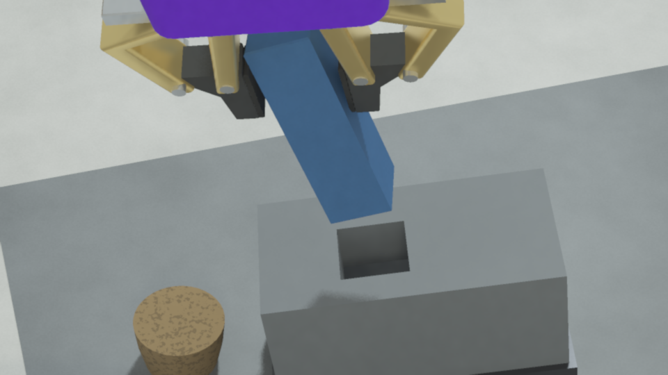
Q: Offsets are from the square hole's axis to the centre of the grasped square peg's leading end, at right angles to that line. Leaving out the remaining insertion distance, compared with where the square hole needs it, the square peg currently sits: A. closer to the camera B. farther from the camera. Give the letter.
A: A

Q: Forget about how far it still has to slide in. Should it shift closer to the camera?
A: No

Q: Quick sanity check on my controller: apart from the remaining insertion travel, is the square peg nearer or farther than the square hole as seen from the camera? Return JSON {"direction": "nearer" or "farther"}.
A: {"direction": "nearer"}

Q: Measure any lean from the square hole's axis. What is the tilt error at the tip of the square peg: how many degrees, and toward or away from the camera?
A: 4° toward the camera

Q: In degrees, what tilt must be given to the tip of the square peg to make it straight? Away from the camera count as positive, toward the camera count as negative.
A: +4°

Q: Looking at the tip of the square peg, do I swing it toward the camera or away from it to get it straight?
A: Away

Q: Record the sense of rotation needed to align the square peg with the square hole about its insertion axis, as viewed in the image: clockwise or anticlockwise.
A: anticlockwise

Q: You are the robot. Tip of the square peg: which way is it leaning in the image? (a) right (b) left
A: a
